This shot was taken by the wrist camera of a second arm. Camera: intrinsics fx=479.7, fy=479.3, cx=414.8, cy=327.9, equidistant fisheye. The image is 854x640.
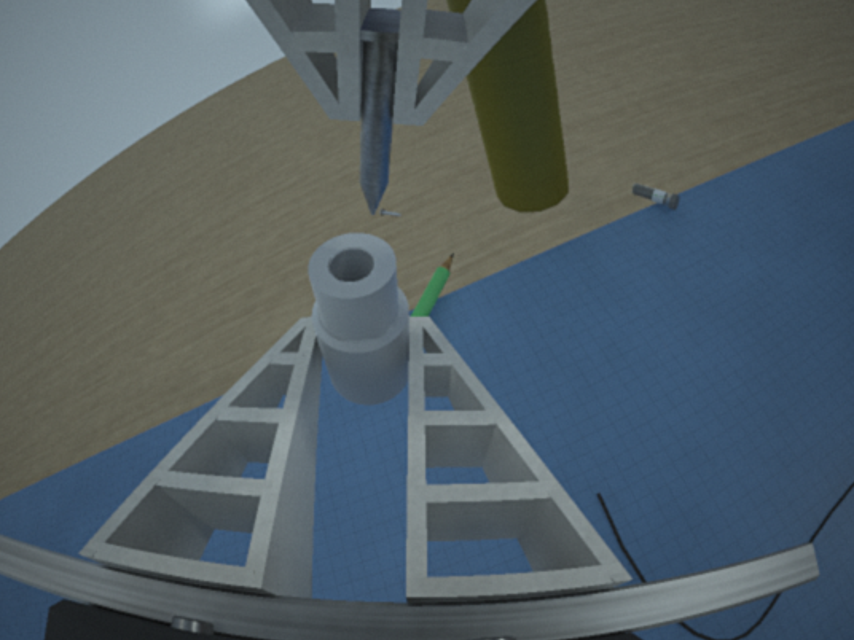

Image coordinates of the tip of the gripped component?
[372, 213]

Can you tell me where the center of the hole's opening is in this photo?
[351, 263]

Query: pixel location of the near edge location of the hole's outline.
[353, 280]

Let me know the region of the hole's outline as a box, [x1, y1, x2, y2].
[329, 247, 374, 280]

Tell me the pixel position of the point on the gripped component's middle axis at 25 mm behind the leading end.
[382, 33]

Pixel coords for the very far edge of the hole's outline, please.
[350, 247]

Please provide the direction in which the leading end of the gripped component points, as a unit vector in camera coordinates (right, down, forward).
[-0.09, 0.57, 0.82]

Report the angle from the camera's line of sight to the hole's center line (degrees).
43°

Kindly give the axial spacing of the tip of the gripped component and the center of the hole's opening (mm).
6.3 mm

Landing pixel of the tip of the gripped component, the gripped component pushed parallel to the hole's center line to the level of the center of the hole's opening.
[376, 247]

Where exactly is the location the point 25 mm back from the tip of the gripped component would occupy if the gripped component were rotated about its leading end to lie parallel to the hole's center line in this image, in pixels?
[355, 33]

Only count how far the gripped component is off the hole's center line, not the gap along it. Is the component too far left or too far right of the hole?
right

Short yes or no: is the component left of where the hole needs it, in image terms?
No

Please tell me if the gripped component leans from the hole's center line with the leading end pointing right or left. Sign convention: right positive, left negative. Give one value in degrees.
-6

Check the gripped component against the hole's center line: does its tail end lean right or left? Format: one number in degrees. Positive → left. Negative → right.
-6

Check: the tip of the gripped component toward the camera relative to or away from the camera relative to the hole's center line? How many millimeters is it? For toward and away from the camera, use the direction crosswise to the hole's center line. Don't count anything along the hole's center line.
Away, 2.6 mm

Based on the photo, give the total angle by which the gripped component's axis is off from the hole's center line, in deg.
6°
